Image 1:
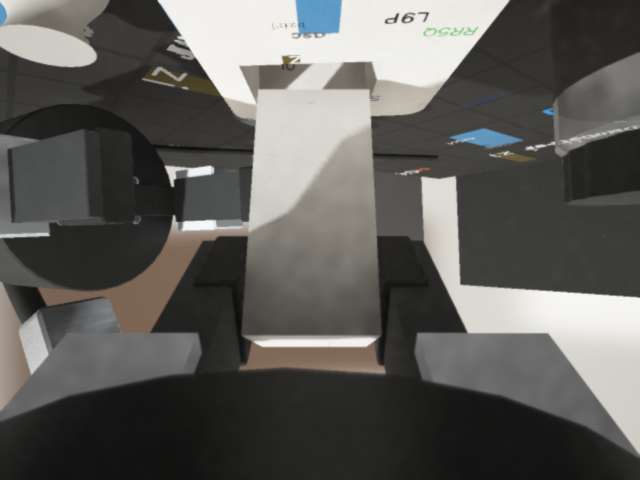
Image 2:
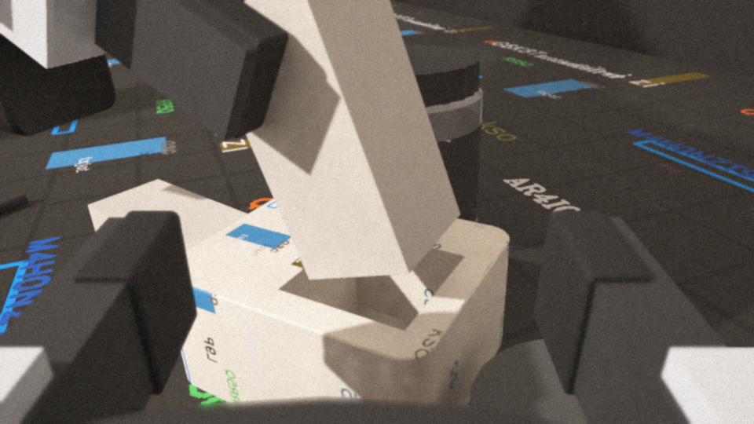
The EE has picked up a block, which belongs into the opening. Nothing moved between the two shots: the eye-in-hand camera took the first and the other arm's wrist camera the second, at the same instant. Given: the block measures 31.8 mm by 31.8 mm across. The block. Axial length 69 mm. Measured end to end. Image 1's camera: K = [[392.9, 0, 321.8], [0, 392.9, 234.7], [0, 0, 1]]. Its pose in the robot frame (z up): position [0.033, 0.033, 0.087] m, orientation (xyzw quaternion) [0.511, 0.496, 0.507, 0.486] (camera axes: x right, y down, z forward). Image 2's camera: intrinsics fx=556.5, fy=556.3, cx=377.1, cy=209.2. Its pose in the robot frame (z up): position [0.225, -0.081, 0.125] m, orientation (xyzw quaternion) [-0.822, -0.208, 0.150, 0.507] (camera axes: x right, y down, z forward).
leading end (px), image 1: (314, 123)
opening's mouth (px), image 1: (312, 90)
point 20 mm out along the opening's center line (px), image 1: (314, 154)
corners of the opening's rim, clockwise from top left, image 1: (238, 65), (383, 60), (366, 109), (260, 112)
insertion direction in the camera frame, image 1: [-0.04, -1.00, 0.01]
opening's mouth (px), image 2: (374, 272)
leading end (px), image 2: (386, 246)
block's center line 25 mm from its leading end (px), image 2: (354, 161)
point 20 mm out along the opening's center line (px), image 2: (372, 208)
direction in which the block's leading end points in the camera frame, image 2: [0.34, 0.89, 0.29]
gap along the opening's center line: 9.1 mm
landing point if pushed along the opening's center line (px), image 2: (387, 274)
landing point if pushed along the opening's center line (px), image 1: (313, 95)
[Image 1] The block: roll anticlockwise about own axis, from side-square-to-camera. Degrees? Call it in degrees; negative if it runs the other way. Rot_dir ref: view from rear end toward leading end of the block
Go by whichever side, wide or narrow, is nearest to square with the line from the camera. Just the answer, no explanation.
1
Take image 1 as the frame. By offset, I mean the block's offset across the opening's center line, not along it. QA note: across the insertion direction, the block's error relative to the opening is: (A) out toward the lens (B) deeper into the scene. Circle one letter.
B
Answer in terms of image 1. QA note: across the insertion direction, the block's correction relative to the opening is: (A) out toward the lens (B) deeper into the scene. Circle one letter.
A
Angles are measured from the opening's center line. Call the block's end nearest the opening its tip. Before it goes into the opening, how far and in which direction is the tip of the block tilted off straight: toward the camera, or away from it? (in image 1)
19° away from the camera
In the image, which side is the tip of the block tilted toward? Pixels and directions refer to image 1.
Right
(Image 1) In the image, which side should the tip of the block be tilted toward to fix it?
Left
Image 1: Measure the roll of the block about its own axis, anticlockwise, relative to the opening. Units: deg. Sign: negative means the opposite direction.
0
